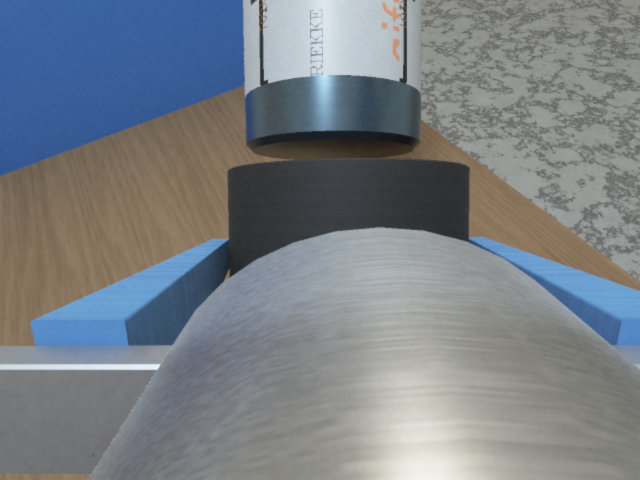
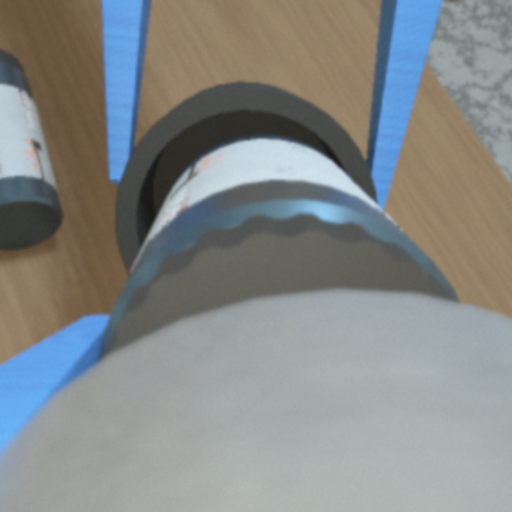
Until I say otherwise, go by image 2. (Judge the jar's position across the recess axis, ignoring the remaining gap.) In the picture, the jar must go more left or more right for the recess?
More left
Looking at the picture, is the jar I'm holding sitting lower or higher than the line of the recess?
lower
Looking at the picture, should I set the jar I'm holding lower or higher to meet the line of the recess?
higher
